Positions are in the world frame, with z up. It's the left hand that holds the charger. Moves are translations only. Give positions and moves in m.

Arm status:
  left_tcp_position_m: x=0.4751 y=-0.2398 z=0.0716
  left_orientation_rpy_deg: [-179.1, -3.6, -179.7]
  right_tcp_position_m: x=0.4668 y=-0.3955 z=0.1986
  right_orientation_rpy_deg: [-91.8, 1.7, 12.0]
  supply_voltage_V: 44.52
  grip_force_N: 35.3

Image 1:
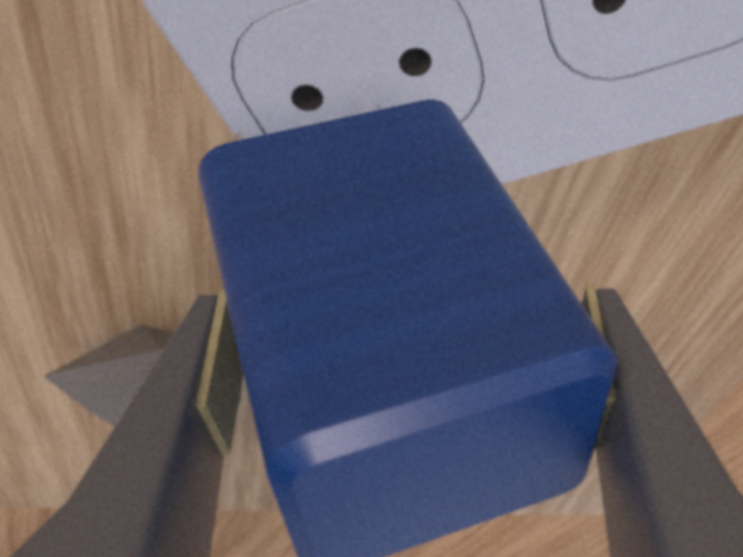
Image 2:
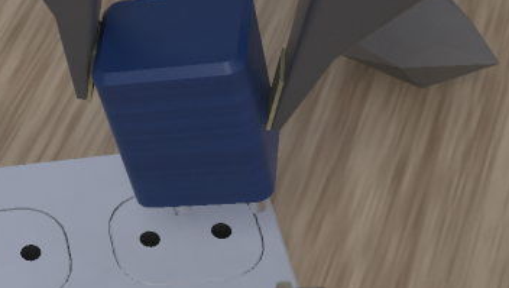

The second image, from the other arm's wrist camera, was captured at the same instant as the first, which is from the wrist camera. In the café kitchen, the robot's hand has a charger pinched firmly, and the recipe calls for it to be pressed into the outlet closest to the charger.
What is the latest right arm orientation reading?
[-91.8, 1.7, 12.0]
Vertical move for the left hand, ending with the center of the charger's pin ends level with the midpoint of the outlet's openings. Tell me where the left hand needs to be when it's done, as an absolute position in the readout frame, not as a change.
x=0.4751 y=-0.2398 z=0.0573
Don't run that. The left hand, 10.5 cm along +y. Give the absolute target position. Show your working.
Now at x=0.4751 y=-0.2398 z=0.0716
Move by x=0.0000 y=0.1050 z=0.0000
x: 0.4751 + 0.0000 = 0.4751
y: -0.2398 + 0.1050 = -0.1348
z: 0.0716 + 0.0000 = 0.0716
Answer: x=0.4751 y=-0.1348 z=0.0716
